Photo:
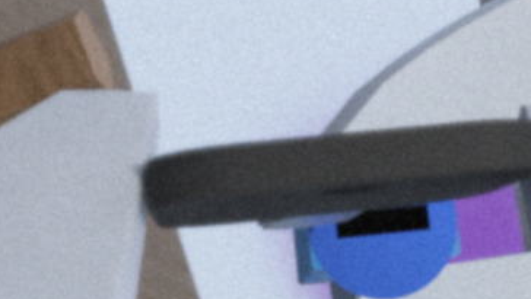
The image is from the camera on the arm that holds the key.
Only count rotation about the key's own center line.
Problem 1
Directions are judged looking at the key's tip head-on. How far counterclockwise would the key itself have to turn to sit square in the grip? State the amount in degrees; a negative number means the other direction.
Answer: 8

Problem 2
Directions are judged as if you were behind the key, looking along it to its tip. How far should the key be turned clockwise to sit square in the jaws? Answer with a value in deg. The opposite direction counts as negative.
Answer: 8

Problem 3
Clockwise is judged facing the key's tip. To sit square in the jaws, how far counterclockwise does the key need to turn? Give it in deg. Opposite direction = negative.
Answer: 8

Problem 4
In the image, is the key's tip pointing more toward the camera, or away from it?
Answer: away
